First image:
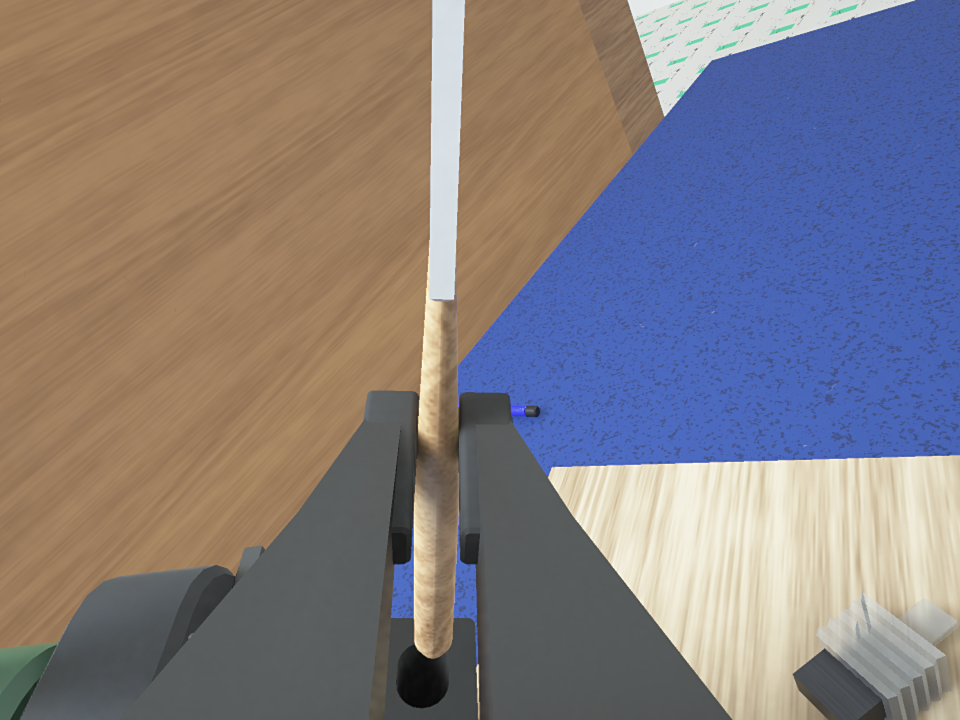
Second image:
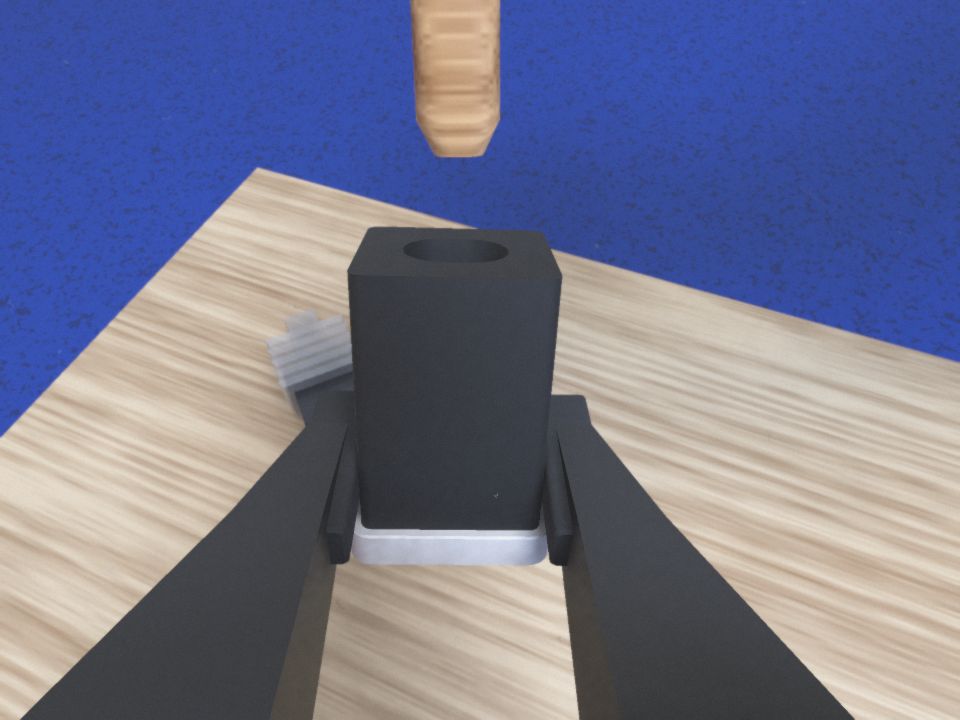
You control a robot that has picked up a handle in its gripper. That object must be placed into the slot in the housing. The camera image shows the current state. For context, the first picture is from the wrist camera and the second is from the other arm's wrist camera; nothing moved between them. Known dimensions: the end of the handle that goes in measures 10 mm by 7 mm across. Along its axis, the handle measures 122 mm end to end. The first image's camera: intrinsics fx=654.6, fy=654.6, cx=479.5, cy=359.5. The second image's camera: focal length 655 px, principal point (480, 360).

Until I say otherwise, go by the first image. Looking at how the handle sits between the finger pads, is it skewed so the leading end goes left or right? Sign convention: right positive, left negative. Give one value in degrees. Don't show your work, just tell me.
0
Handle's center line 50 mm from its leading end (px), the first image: (437, 445)
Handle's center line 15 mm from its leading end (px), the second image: (455, 15)
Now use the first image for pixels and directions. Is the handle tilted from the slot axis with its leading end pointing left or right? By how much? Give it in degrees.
0 deg
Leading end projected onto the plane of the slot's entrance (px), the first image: (432, 674)
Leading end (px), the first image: (433, 643)
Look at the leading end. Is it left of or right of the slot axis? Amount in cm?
Right, 0.2 cm
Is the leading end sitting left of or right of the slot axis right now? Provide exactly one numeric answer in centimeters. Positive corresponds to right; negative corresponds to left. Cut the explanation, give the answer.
0.2
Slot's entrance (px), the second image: (456, 250)
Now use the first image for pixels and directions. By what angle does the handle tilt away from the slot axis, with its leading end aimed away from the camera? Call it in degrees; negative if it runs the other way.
-3
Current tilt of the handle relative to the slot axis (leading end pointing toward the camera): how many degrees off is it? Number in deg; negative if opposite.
3
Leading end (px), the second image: (458, 154)
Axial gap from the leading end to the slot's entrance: 1.1 cm
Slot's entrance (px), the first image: (422, 674)
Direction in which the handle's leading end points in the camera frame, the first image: [-0.05, 0.83, 0.56]
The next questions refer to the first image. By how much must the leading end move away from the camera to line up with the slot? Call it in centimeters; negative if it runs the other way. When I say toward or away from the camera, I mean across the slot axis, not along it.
0.0
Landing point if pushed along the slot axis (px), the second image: (457, 245)
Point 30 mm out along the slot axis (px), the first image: (423, 585)
